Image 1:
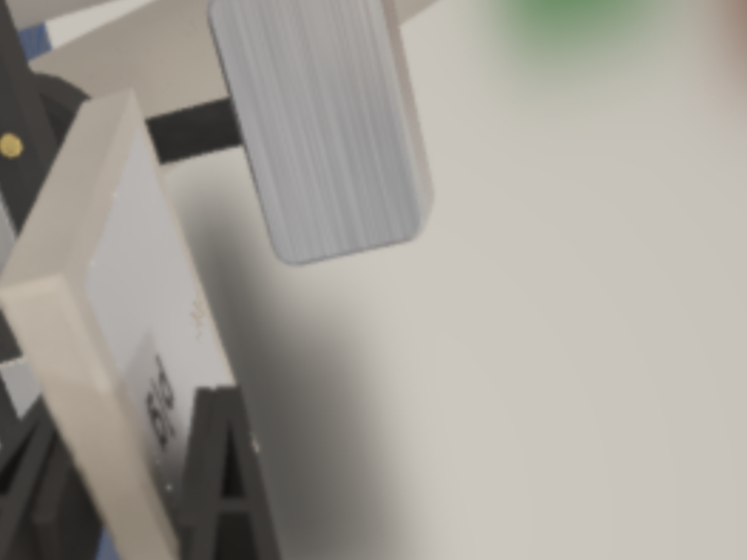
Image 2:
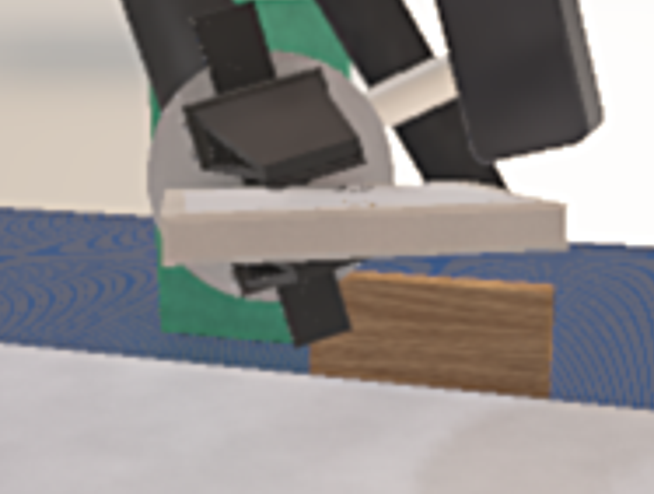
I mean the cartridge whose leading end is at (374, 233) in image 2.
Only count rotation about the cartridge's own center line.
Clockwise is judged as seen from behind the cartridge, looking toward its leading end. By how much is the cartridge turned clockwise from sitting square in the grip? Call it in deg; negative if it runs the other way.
-15
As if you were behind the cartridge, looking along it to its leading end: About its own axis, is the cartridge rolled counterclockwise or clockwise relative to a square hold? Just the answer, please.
Counterclockwise
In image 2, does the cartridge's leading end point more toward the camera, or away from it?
Toward
